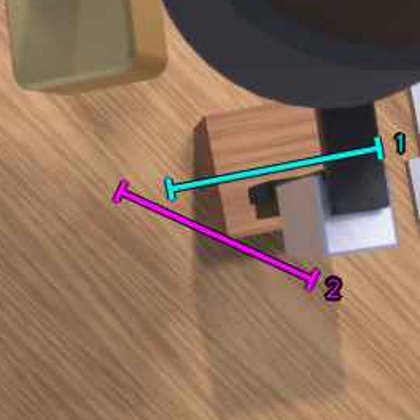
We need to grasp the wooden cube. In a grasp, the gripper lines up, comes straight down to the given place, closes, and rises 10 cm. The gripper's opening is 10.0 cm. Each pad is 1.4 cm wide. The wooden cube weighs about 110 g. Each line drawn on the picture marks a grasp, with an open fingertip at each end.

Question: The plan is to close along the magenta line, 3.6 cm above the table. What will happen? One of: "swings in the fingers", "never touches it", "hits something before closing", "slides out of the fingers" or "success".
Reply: slides out of the fingers
